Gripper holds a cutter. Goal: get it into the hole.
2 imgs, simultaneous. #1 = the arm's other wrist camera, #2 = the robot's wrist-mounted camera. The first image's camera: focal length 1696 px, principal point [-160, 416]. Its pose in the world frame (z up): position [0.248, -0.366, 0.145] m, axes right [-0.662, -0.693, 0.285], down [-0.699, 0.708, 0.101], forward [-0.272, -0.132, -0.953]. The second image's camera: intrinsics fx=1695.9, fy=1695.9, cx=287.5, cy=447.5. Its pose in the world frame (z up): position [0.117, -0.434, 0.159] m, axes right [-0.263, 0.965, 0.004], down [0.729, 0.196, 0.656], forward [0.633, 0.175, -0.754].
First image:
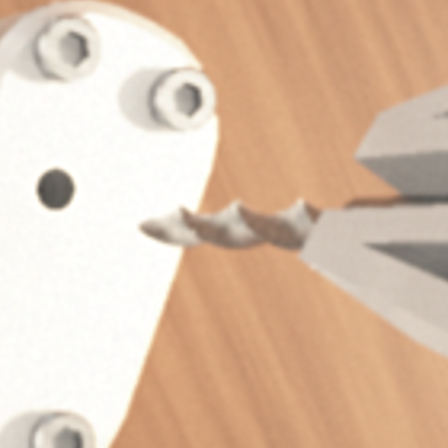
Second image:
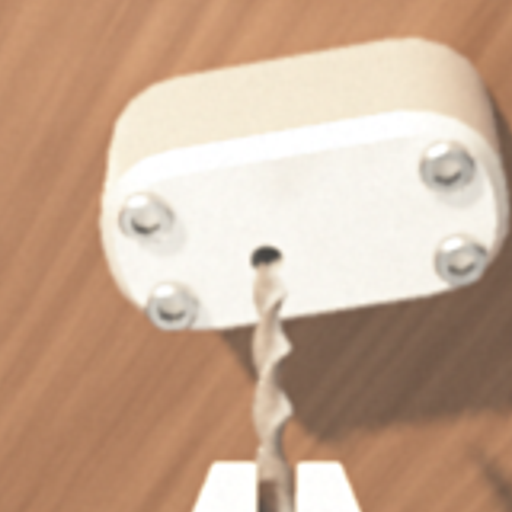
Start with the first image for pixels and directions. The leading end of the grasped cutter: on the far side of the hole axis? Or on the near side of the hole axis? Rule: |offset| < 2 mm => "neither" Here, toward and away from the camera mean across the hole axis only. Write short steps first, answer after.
The first image: leading end at [156, 225], hole at [55, 189]
The second image: leading end at [270, 276], hole at [266, 259]
Let g be the gap along the axis, d the offset away from the first image's camera, and s the offset downward in the first image
s ≈ 3.1 mm
In the first image it looks 7.5 mm out along the axis: 0.4 g + 0.91 d - 0.03 s = 7.5
In the second image it looks 1.6 mm out along the axis: 0.57 g - 0.68 d - 0.46 s = 1.6
Solving: g = 10.0 mm, d = 3.9 mm
Answer: far side
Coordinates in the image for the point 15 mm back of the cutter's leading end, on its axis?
[254, 225]
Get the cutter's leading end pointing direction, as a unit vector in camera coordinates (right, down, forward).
[-0.27, -0.11, 0.96]
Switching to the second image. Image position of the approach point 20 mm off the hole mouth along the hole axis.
[265, 383]
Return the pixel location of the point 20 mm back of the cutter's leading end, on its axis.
[273, 413]
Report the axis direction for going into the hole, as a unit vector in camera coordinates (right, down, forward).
[0.00, -0.66, 0.75]
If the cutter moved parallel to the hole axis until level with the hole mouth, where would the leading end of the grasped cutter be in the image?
[270, 218]
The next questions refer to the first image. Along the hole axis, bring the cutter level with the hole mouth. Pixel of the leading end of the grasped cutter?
[100, 226]
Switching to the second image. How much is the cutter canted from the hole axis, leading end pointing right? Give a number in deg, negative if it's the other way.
-1
